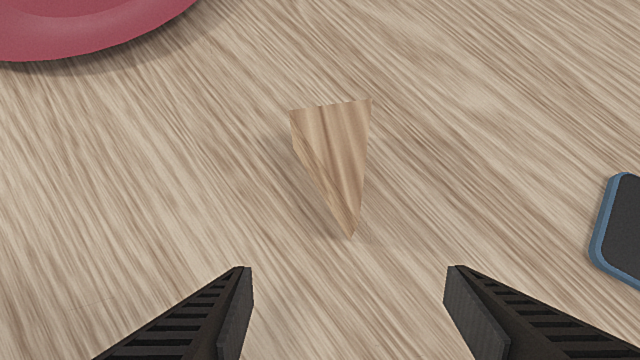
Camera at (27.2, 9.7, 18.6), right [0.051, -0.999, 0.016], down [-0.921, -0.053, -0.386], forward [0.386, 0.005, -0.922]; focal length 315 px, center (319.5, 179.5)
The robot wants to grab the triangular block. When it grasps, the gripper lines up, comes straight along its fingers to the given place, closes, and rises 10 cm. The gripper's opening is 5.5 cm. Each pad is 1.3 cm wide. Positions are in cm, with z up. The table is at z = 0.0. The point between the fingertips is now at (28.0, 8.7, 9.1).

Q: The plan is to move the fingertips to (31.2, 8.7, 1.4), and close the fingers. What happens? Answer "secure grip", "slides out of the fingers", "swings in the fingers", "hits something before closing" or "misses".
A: secure grip
